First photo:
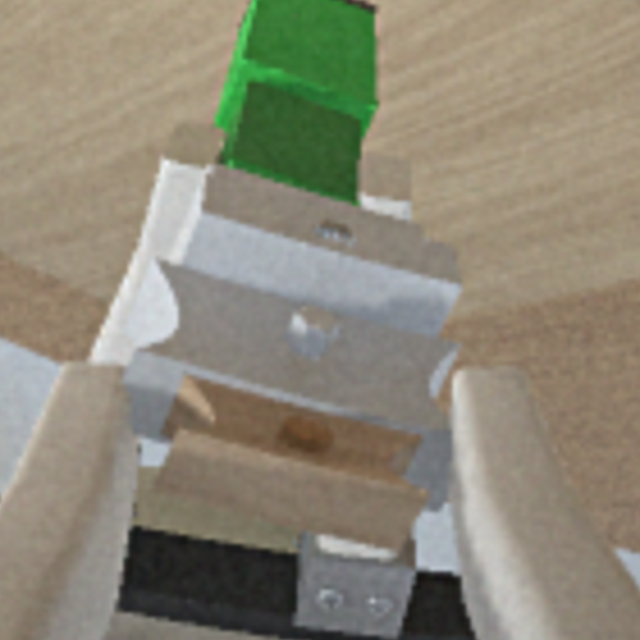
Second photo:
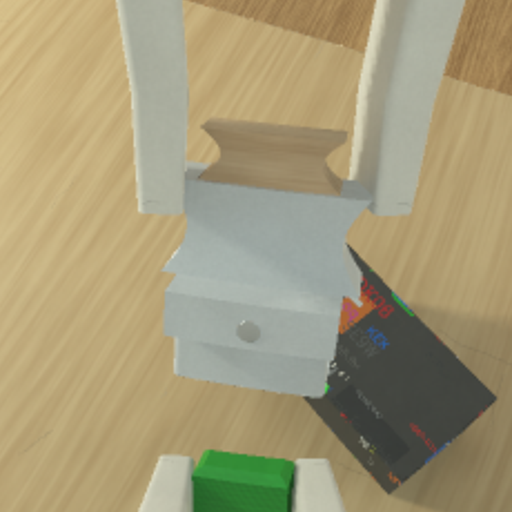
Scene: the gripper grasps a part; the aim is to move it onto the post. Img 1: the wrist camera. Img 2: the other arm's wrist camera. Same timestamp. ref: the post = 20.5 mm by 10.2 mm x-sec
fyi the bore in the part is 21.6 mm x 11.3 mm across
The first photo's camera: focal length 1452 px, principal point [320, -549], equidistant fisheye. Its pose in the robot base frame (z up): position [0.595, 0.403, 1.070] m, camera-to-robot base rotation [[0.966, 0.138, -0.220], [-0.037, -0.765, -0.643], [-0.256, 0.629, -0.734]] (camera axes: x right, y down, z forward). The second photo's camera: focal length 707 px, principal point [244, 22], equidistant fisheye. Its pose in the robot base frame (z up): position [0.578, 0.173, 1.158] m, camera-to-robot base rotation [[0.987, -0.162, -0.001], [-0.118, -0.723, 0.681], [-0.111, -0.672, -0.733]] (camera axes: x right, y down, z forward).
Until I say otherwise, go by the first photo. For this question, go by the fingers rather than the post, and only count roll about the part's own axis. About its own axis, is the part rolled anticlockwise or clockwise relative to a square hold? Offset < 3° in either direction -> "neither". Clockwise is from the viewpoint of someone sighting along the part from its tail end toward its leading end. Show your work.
Across its leading end, its midline runs from [184, 219] to [401, 283]
Square in the fingers, that would run from [178, 250] to [408, 253]
So it's rolled about 19° clockwise
Answer: clockwise
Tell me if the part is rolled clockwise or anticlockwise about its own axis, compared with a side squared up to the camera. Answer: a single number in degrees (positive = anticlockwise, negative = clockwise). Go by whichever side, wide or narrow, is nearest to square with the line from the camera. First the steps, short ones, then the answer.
Across its leading end, its midline runs from [184, 219] to [401, 283]
Square to the camera, that would run from [178, 250] to [408, 253]
So it's rolled about 19° clockwise
Answer: -19
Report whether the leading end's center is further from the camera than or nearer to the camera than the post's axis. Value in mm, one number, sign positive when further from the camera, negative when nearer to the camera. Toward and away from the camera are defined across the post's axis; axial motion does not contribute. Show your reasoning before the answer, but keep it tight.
The first photo: leading end at [293, 253], post at [282, 213]
The second photo: leading end at [255, 363], post at [244, 462]
Let g be the gap along the axis, d the offset away from the first photo's camera, and s the offset to the right in the first photo
s ≈ 2.1 mm
In the first photo it looks 5.3 mm out along the axis: 0.42 g + 0.91 d - 0.01 s = 5.3
In the second photo it looks 21.3 mm out along the axis: 0.81 g - 0.59 d + 0.04 s = 21.3
Solving: g = 22.8 mm, d = -4.7 mm
Answer: -4.7
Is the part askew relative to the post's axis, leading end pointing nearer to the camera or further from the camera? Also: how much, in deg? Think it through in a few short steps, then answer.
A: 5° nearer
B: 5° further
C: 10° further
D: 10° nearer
If it were straight, the part would be seen about 26° from end-on
It's seen about 31° from end-on
Its tail end leans 31 - 26 = 5° further from the camera, so its leading end points nearer to the camera
Answer: A
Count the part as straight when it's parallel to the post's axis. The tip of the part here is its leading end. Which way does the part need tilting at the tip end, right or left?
Right
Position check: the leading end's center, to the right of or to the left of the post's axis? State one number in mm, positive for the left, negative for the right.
-2.1
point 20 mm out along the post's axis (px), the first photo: [275, 271]
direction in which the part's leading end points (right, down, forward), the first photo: [-0.01, 0.01, 1.00]
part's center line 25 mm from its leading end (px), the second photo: [265, 256]
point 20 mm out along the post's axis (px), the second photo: [246, 385]
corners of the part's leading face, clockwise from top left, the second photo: [196, 329], [331, 349], [323, 399], [171, 375]
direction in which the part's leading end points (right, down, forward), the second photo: [-0.07, 0.99, 0.09]
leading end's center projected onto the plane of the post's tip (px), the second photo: [253, 450]
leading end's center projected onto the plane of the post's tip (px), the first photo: [300, 187]
